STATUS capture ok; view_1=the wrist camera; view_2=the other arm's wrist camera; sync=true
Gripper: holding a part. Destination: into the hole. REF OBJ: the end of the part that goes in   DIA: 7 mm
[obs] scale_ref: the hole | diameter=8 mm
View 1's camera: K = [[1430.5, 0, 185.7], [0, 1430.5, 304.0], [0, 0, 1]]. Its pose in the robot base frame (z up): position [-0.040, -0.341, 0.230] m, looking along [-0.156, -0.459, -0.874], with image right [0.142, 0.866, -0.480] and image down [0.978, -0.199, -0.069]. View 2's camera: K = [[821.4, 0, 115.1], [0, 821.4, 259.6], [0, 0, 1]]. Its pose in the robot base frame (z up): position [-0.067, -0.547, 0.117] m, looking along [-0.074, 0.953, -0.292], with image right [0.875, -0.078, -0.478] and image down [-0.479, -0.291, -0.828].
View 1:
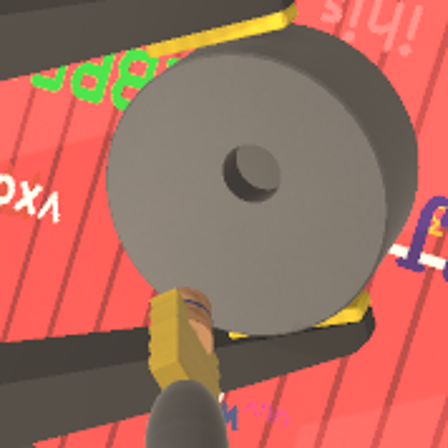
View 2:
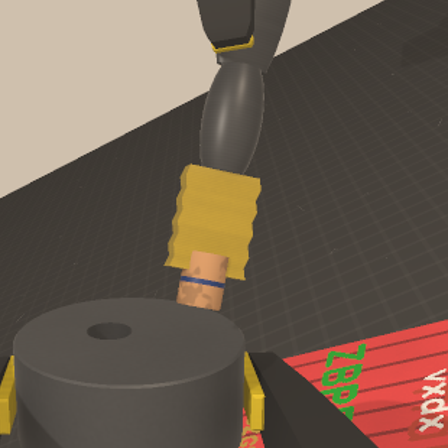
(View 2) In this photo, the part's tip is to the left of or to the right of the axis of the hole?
right
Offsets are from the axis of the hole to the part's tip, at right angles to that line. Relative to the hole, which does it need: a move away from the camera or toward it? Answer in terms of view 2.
away
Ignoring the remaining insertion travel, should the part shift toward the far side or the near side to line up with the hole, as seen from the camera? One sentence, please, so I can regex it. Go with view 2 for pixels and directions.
It should shift toward the far side.
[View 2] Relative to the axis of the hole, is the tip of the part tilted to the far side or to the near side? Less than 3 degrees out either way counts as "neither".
near side
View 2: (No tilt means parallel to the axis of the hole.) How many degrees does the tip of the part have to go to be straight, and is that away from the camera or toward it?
19°, away from the camera
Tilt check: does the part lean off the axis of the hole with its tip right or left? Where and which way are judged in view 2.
left
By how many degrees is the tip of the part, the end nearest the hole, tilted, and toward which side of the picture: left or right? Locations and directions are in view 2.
11° to the left
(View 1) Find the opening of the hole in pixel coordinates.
(251, 173)
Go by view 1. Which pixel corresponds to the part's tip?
(184, 309)
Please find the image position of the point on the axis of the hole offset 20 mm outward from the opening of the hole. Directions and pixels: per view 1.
(196, 227)
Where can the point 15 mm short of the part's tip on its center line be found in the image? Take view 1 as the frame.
(185, 371)
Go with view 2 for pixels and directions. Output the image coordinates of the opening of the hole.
(109, 331)
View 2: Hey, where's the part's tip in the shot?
(197, 306)
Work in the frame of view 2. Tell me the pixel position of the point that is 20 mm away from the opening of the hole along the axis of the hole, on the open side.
(106, 218)
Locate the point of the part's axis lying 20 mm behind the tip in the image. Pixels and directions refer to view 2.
(220, 182)
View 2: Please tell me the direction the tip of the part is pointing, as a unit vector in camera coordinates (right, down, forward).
[-0.18, 0.98, -0.03]
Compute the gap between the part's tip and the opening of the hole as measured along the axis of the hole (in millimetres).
8 mm
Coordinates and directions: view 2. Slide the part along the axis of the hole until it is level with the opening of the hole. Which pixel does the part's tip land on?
(197, 354)
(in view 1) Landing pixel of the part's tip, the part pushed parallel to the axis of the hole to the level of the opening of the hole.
(206, 285)
